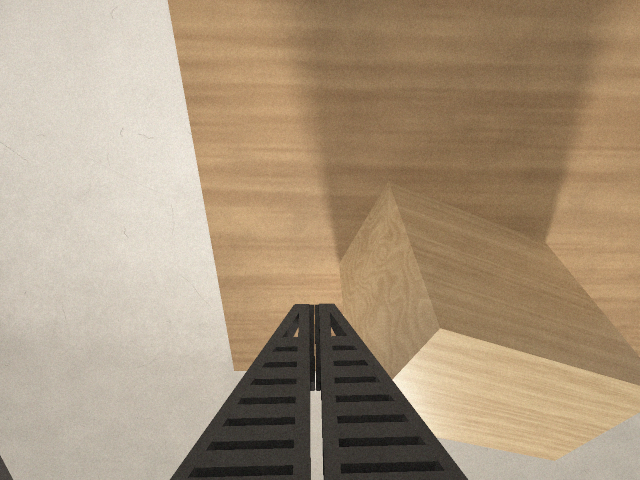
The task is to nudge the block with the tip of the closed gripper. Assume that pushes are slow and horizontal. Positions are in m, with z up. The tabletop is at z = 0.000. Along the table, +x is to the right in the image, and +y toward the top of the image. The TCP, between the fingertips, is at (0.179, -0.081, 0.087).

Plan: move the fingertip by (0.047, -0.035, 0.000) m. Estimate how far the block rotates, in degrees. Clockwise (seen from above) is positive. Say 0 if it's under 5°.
0

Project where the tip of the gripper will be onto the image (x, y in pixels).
(442, 371)

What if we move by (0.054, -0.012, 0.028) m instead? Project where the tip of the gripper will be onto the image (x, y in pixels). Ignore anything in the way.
(511, 411)

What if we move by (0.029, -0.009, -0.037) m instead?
(384, 255)

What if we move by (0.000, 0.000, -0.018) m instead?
(313, 269)

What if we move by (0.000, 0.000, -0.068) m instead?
(312, 197)

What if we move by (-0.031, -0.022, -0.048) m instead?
(244, 265)
